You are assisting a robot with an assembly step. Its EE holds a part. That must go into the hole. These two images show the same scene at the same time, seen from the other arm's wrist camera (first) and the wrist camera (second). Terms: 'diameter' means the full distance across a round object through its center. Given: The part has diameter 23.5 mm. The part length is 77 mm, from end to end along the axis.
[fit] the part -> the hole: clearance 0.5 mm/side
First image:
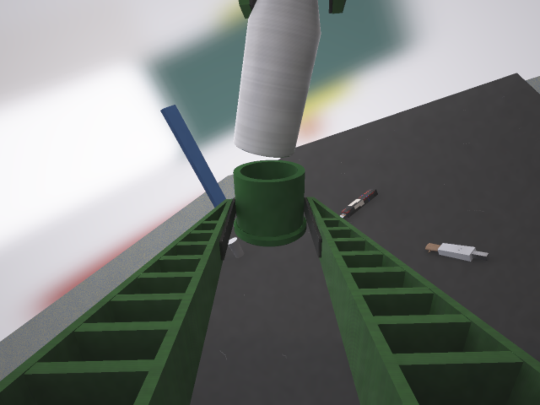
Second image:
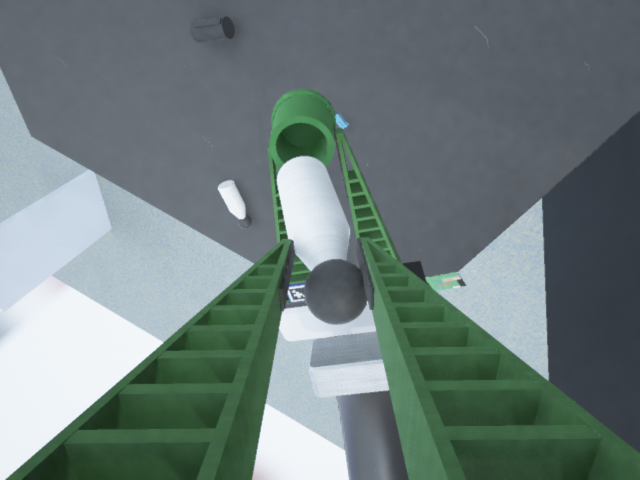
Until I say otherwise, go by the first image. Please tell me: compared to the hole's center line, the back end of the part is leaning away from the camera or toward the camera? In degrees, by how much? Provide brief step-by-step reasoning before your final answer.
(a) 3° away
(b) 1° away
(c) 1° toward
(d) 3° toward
If it were straight, the part would be seen about 77° from end-on
It's seen about 74° from end-on
Its back end leans 77 - 74 = 3° toward the camera, so its leading end points away from the camera
Answer: d
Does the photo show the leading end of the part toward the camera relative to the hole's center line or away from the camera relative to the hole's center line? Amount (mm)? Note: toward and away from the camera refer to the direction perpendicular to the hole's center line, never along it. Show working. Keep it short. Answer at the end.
The first image: leading end at (264, 147), hole at (269, 169)
The second image: leading end at (302, 178), hole at (302, 147)
Let g be the gap along the axis, d the offset away from the first image's camera, and s the offset to the right in the first image
s ≈ -1.8 mm
In the first image it looks 8.6 mm out along the axis: 0.95 g + 0.31 d = 8.6
In the second image it looks 13.7 mm out along the axis: 0.49 g - 0.83 d - 0.28 s = 13.7
Solving: g = 11.9 mm, d = -8.8 mm
Answer: toward, 8.8 mm
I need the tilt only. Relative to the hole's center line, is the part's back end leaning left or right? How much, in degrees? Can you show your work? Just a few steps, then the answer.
Leading end at (264, 147)
30 mm back along its center line: (278, 60)
If it were straight, that would be at (261, 59)
The difference has a component of 17.5 px right
At about 2.97 px/mm, that's 17.5 / 2.97 = 5.9 mm
Its back end leans asin(5.9 / 30) = 11° that way, so its leading end points left
Answer: right, 11°
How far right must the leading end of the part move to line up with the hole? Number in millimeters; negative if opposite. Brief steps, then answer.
Leading end at (264, 147), hole at (269, 169)
Gap along the axis ≈ 11.9 mm
Pushed straight in, it lands at (264, 176)
Its miss has a component of 4.3 px left
Scale that way ≈ 2.42 px/mm
Offset = 4.3 / 2.42 = 1.8 mm
Answer: 1.8
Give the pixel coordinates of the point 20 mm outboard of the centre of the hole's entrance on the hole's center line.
(267, 121)
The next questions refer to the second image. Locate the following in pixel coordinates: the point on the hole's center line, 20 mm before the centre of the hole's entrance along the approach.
(300, 171)
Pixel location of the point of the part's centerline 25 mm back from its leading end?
(312, 212)
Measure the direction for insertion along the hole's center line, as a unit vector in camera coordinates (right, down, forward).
[0.00, -0.70, 0.72]
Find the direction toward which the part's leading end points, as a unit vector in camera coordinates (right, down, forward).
[-0.20, -0.68, 0.70]
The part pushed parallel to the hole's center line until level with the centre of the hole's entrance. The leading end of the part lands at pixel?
(303, 164)
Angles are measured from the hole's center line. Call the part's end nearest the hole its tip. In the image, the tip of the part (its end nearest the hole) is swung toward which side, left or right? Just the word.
left
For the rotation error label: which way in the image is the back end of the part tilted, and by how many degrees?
Right, 11°
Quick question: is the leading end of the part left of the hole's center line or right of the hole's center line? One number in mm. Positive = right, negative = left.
1.2
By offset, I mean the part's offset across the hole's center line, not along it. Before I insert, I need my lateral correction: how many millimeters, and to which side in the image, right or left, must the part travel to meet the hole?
1.2 mm, left
